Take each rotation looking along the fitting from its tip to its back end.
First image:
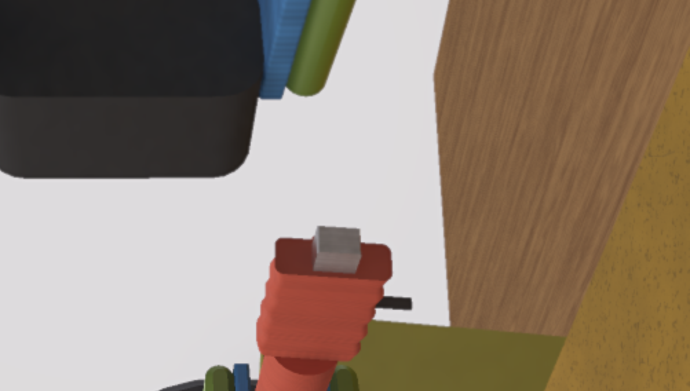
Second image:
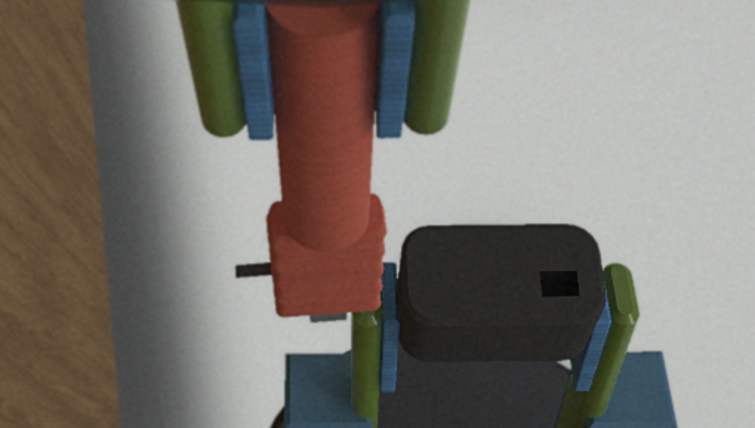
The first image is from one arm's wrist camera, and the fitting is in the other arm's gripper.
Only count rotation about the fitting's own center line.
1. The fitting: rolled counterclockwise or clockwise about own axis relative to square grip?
clockwise
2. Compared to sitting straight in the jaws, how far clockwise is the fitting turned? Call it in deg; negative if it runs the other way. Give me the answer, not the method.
4
